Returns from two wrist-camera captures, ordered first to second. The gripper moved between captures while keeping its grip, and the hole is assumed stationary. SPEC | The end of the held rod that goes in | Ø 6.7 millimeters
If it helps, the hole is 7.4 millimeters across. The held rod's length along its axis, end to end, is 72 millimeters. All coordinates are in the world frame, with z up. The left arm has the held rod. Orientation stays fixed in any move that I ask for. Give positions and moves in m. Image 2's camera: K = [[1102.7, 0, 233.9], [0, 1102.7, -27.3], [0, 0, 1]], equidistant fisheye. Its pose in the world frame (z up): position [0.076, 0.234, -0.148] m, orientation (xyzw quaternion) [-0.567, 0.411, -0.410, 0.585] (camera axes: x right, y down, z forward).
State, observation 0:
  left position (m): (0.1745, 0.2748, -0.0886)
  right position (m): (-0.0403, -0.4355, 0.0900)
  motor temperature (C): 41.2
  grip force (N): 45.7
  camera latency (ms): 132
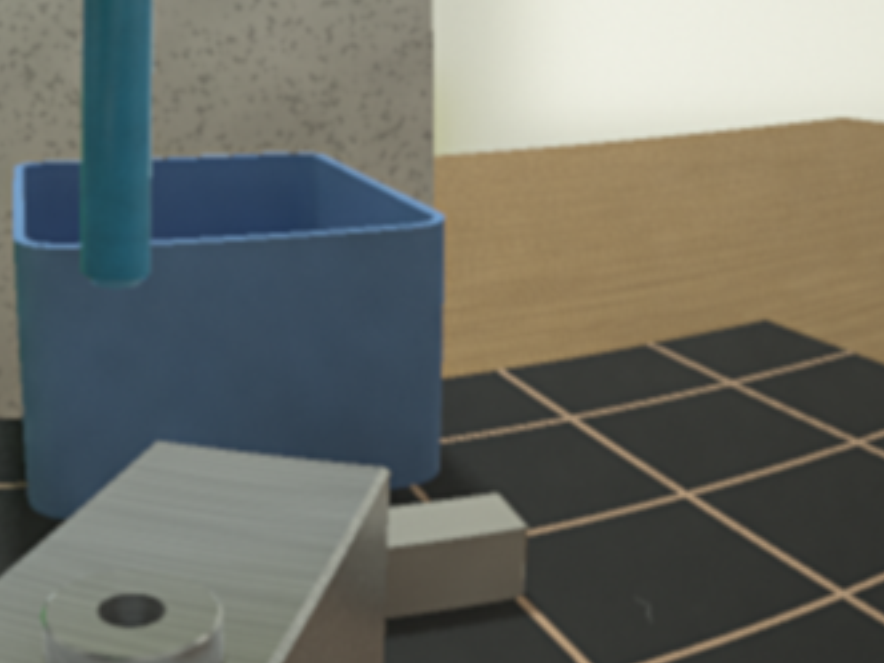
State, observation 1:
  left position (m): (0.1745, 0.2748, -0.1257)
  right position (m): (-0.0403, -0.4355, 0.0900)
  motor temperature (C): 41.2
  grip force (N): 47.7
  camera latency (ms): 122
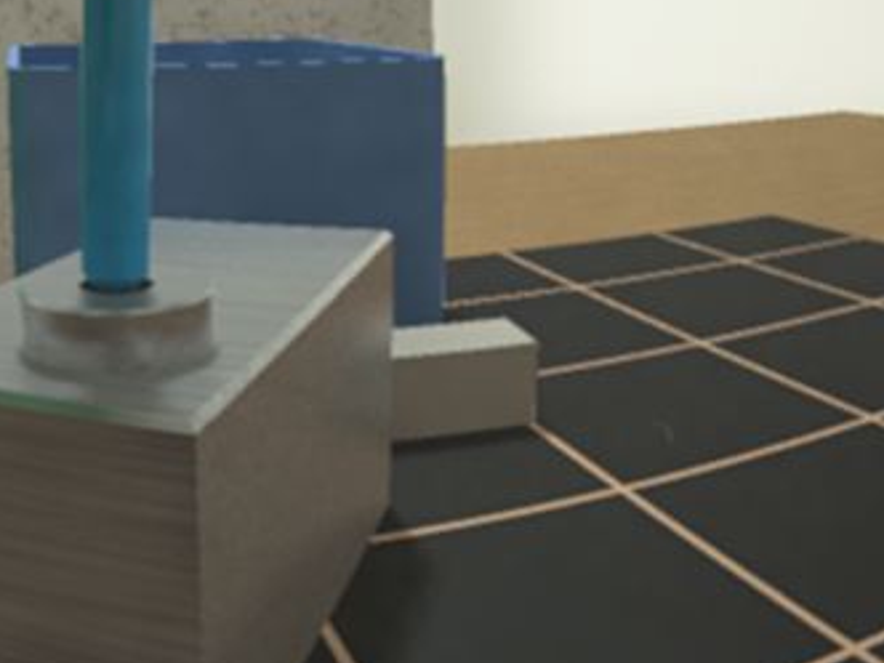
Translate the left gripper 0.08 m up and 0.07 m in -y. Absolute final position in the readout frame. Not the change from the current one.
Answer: (0.1745, 0.2048, -0.0457)
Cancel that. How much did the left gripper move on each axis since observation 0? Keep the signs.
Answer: (0.0000, 0.0000, -0.0371)
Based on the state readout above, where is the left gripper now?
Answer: (0.1745, 0.2748, -0.1257)
